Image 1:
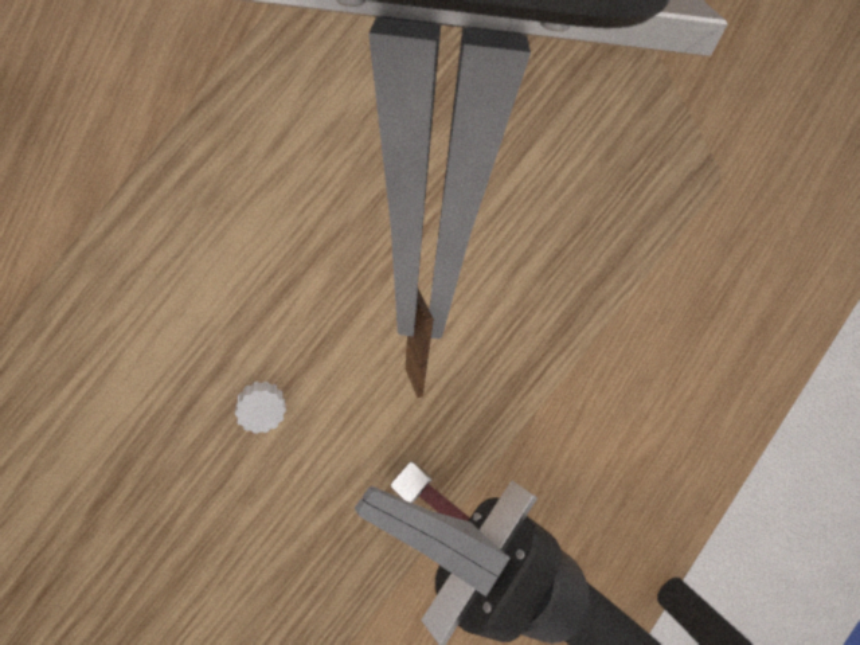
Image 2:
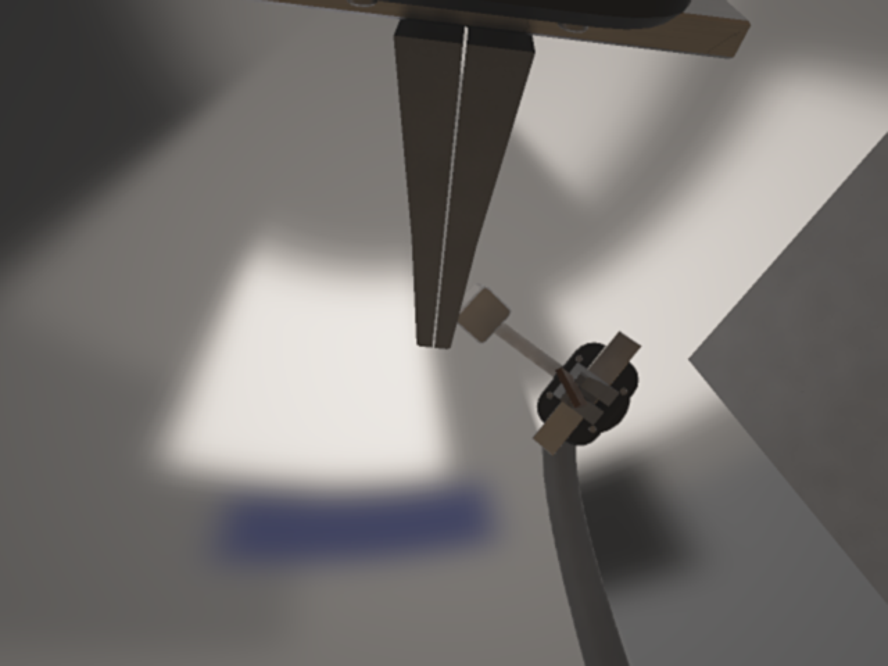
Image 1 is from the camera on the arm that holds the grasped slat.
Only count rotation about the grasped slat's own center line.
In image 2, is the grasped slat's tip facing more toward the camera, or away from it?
Toward

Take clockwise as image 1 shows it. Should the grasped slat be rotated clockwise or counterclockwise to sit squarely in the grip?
Clockwise
